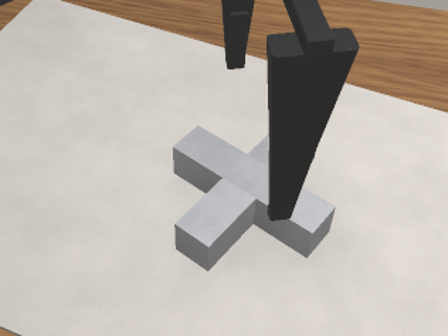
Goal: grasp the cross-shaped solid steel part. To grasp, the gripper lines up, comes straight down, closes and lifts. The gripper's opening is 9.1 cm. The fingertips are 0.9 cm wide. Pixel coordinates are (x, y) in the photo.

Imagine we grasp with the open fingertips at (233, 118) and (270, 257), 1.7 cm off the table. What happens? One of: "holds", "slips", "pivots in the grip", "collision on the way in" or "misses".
holds
